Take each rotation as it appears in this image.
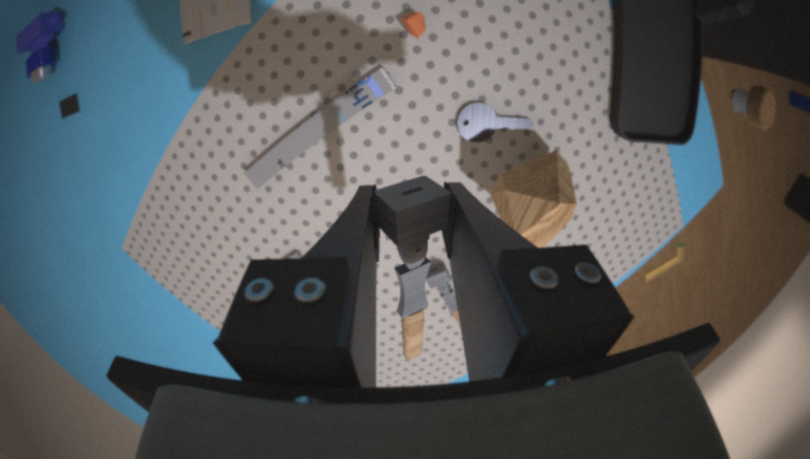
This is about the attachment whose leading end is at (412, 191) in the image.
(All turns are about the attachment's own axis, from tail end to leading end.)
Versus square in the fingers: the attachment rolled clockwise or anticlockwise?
Anticlockwise
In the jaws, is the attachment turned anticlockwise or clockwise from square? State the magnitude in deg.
29.2° anticlockwise
